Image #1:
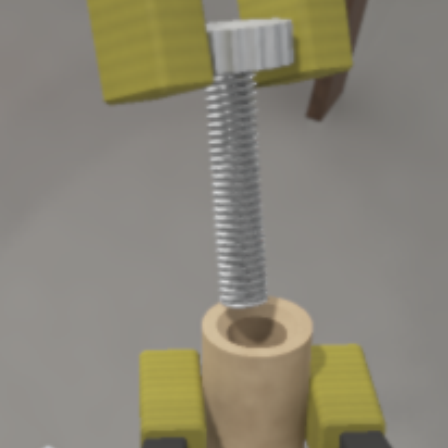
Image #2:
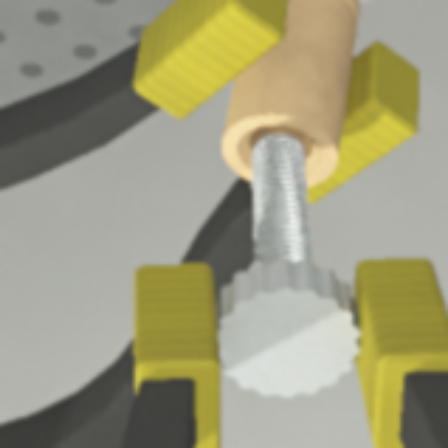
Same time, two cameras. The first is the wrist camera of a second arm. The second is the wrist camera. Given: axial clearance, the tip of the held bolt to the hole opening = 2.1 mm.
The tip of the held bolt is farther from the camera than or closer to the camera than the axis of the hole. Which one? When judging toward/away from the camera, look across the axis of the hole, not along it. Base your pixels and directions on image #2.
Closer

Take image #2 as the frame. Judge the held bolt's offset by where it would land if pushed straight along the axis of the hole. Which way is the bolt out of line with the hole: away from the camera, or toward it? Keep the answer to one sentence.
It is out of line toward the camera.

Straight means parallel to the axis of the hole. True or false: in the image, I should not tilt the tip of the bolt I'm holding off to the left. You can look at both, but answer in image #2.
True

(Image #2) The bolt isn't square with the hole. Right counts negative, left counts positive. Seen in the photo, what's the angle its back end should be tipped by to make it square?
7°

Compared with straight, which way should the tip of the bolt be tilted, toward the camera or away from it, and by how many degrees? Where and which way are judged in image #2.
Toward the camera, 17°
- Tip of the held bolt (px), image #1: [244, 302]
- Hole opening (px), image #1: [257, 324]
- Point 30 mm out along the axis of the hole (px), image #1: [265, 84]
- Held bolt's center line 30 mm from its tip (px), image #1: [227, 39]
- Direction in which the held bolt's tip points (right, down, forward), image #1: [0.08, 0.92, 0.38]
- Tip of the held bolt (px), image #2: [278, 154]
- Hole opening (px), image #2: [279, 153]
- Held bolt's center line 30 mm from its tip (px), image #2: [286, 334]
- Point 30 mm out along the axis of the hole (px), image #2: [241, 378]
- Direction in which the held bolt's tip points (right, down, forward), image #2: [0.01, -0.70, 0.72]
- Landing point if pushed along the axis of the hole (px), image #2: [280, 139]
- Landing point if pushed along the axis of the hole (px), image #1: [243, 316]
